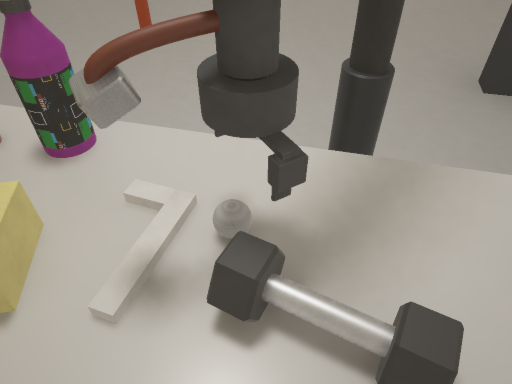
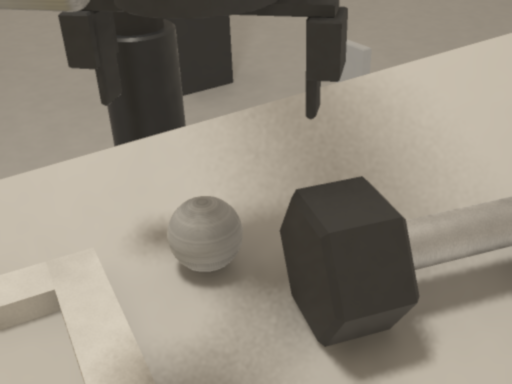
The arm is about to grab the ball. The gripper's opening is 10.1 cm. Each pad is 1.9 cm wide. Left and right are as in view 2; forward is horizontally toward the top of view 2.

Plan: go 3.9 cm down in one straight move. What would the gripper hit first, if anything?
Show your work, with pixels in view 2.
Path of the gripper's tip: (208, 106) to (214, 172)
Height above the table: 8.5 cm to 4.6 cm
Nothing is in the way.
Answer: Nothing
